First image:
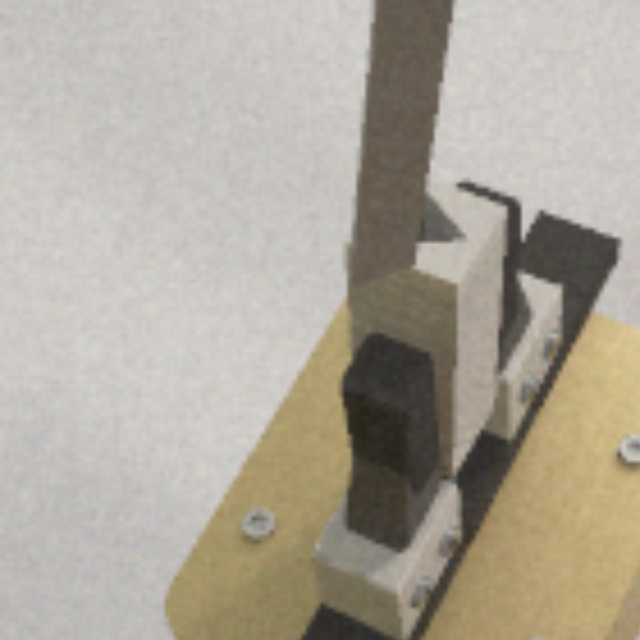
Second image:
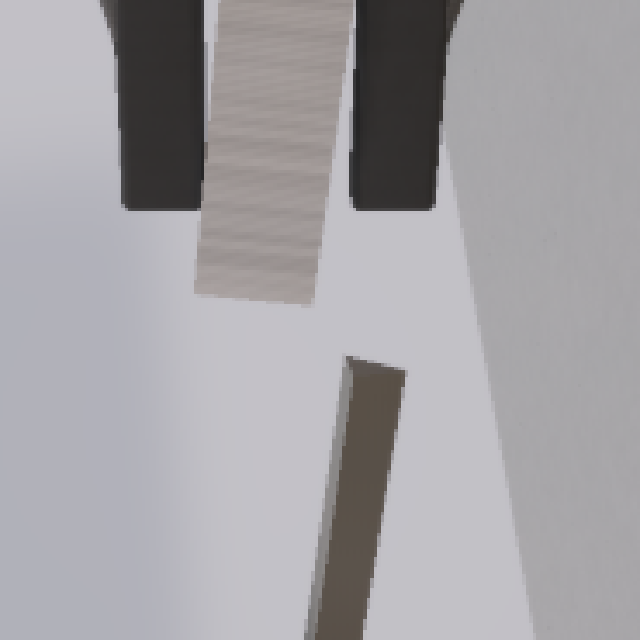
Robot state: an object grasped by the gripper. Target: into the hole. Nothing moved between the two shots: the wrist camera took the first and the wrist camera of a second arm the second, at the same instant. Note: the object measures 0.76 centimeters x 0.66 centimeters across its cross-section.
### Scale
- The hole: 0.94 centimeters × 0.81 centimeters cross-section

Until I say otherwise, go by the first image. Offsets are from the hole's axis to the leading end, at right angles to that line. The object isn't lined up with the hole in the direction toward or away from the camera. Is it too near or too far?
Too near

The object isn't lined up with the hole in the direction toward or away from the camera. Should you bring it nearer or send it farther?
Farther

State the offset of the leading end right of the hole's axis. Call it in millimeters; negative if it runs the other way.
-6
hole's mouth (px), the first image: (426, 223)
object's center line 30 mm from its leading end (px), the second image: (333, 599)
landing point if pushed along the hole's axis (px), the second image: (380, 292)
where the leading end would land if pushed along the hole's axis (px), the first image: (374, 314)
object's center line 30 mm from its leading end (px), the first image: (395, 57)

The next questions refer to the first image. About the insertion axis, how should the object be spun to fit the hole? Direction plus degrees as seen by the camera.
CW 26°

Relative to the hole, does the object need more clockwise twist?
Yes.
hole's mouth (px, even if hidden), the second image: (254, 277)
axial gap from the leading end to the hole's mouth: 9 mm
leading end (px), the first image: (372, 261)

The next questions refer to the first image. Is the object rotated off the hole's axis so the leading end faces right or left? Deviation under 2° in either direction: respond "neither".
left

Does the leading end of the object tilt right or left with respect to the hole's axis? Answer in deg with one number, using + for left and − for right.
5
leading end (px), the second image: (368, 367)
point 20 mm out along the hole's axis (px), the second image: (236, 437)

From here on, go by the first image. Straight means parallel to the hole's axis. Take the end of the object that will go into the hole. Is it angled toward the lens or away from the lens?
Away from the lens

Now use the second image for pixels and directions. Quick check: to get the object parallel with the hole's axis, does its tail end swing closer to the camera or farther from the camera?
farther

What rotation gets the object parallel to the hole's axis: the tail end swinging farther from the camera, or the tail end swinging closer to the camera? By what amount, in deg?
farther, 6°
